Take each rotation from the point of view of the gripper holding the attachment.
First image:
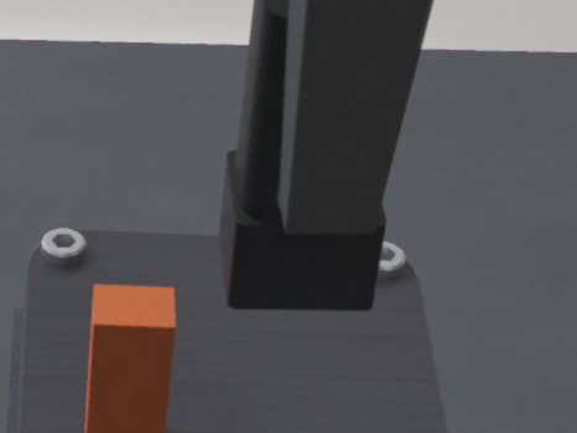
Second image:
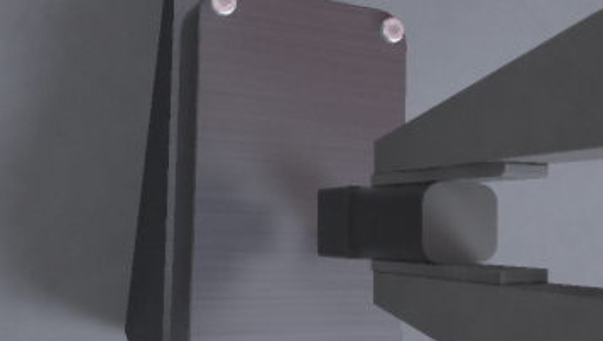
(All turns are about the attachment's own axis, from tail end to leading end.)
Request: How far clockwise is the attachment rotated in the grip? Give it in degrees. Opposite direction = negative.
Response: 0.0
